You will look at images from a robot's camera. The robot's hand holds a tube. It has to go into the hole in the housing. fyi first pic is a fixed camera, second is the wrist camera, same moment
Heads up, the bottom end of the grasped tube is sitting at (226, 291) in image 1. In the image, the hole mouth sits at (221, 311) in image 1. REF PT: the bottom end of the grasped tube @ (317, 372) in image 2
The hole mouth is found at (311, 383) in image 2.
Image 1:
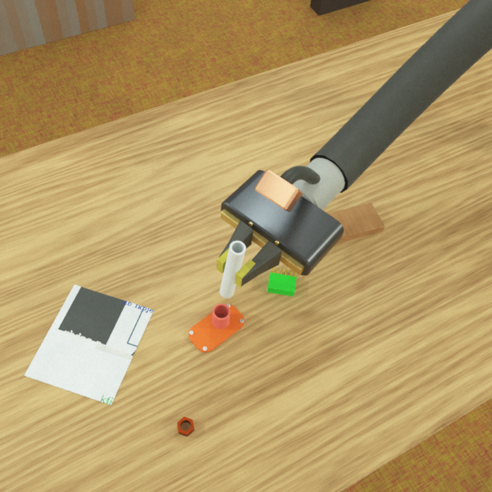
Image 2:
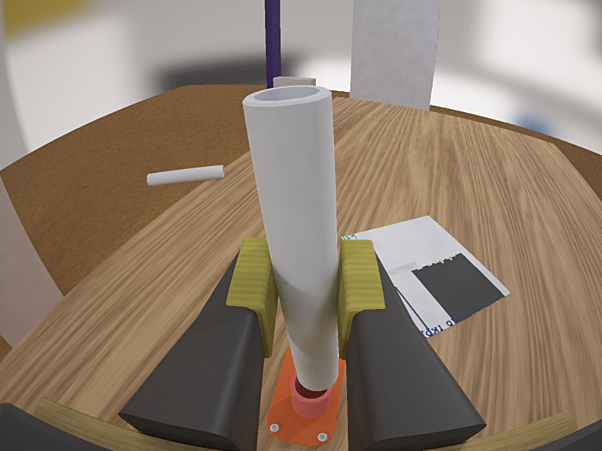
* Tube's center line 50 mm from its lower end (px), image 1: (232, 270)
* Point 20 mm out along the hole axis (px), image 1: (222, 303)
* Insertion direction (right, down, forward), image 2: [-0.01, 0.81, 0.59]
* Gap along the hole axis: 30.3 mm
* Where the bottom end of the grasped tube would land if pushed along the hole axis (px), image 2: (315, 401)
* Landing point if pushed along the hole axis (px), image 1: (225, 304)
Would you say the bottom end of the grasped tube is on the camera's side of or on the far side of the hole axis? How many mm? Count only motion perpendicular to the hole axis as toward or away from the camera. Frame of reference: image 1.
Far side, 8.7 mm
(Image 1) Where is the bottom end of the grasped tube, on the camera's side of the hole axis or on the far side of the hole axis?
Far side
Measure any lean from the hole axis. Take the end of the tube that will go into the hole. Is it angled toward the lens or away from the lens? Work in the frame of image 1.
Away from the lens
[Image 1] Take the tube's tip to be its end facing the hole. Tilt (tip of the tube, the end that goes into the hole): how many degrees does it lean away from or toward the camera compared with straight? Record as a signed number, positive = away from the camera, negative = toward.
2.6°
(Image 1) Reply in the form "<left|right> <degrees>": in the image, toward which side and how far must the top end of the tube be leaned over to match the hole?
left 3.8
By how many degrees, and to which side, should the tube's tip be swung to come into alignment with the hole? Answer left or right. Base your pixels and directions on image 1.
3.8 degrees, right
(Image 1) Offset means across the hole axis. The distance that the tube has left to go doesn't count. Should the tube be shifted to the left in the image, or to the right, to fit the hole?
It should be shifted to the left.
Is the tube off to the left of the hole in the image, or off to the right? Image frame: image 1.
It's off to the right.
